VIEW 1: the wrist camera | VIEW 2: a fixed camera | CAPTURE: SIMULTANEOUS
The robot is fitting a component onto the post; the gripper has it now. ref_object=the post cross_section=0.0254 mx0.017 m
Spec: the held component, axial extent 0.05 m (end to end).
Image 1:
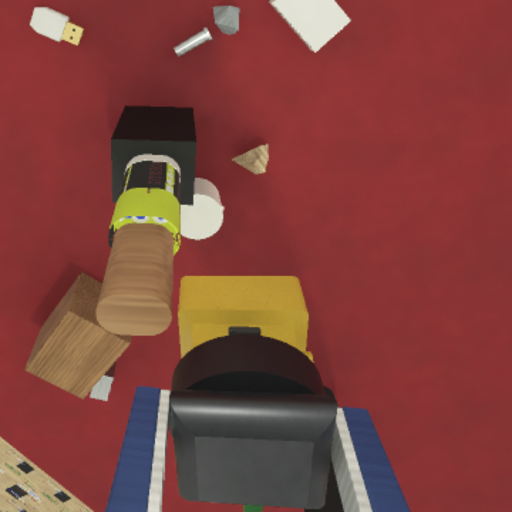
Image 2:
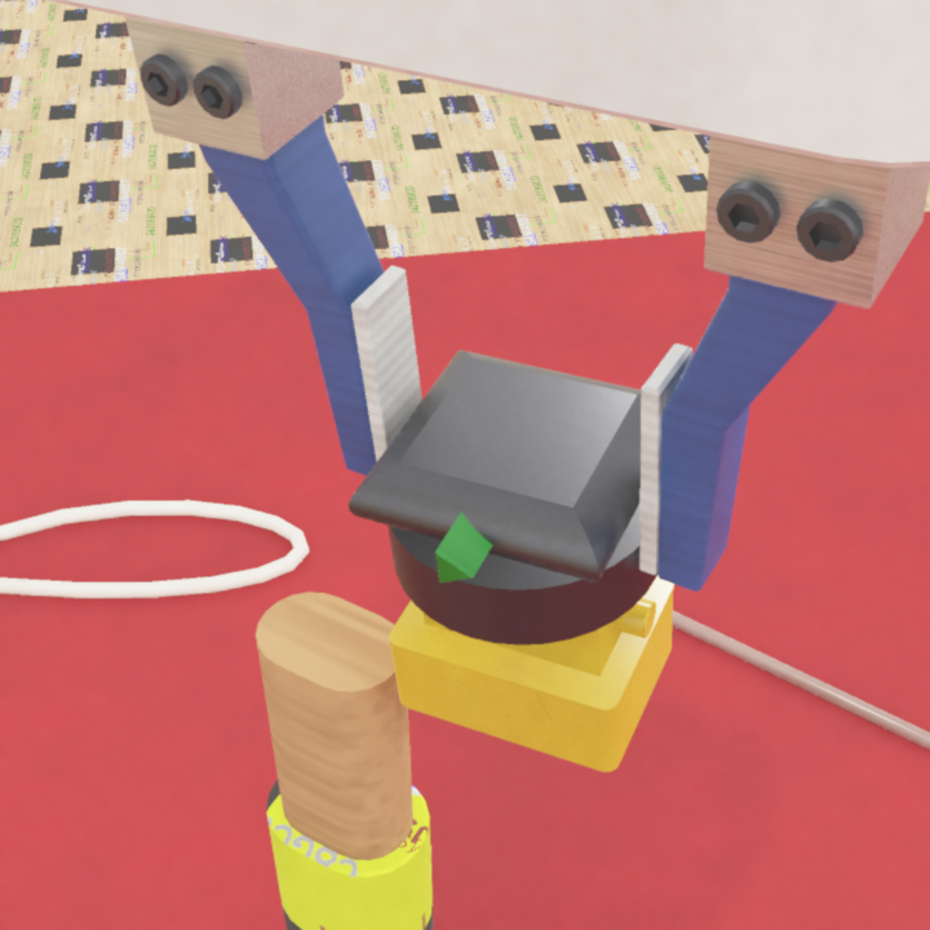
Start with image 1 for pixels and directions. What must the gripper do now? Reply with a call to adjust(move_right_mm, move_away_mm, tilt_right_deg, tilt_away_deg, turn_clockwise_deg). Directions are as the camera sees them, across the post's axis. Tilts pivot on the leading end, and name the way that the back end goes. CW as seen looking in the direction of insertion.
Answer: adjust(-34.0, 5.8, 3, -3, 5)
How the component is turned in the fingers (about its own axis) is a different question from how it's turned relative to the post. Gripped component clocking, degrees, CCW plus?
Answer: +5°
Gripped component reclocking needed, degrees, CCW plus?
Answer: -5°
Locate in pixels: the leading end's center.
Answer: [239, 309]
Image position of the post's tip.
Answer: [133, 315]
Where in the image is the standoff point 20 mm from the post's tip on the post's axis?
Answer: [127, 362]
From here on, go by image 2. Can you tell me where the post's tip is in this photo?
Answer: [330, 640]
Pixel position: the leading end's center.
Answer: [536, 673]
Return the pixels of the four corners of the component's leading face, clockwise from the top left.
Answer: [469, 583], [674, 642], [614, 776], [395, 705]
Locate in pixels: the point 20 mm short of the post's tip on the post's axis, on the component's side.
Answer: [321, 552]
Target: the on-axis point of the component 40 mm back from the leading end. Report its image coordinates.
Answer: [523, 483]
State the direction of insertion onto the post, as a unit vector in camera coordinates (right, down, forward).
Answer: [0.00, 0.75, 0.66]
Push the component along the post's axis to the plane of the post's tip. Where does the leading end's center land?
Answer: [536, 690]
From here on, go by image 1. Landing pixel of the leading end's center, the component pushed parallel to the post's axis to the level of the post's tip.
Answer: [237, 301]
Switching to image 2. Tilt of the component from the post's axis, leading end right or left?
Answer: right
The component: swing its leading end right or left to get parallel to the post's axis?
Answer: left
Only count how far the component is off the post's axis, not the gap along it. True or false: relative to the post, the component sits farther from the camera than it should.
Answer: False
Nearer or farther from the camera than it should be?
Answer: nearer
